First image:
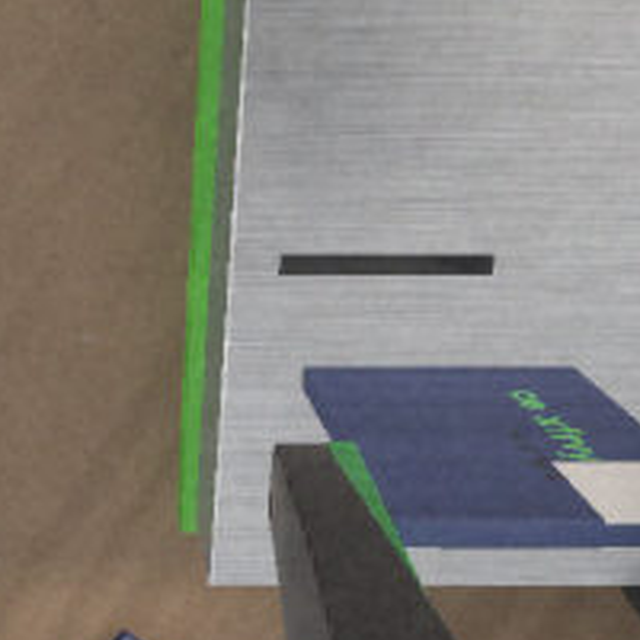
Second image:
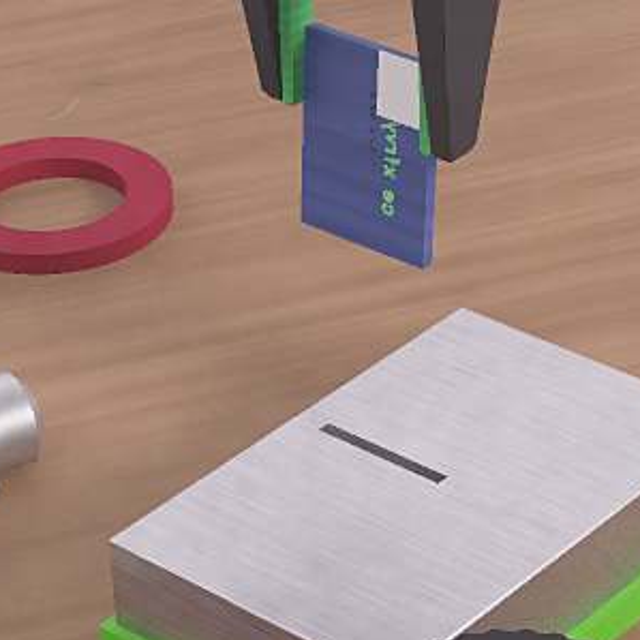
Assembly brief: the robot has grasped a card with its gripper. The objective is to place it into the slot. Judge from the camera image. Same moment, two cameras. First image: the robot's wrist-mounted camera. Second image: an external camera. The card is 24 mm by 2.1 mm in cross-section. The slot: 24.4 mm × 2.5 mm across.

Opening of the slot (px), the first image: (386, 265)
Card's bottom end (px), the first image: (436, 376)
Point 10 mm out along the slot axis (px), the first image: (409, 296)
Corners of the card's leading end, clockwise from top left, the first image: (303, 365), (572, 365), (570, 387), (301, 387)
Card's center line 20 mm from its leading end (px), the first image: (511, 464)
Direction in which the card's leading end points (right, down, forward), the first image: [0.00, -0.31, 0.95]
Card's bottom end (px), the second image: (365, 244)
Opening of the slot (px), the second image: (382, 452)
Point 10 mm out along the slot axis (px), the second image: (381, 399)
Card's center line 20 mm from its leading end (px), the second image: (369, 121)
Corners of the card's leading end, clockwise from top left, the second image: (300, 222), (309, 218), (431, 266), (422, 270)
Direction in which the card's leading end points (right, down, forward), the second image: [-0.02, 0.86, 0.52]
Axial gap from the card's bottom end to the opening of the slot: 35.1 mm
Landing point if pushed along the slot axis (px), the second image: (369, 438)
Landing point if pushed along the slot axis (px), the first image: (351, 248)
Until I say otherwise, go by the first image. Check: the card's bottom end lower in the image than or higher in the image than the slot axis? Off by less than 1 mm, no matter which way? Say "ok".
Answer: Higher
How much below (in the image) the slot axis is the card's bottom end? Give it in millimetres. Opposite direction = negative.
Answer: -2.0
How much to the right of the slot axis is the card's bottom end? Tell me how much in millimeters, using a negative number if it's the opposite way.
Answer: -4.2
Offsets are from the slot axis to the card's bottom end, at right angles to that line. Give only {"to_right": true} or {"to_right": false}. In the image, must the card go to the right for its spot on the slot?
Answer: {"to_right": true}
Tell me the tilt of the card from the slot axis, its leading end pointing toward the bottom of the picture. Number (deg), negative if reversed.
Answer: 5.1
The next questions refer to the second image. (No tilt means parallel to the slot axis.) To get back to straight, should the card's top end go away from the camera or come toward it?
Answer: Toward
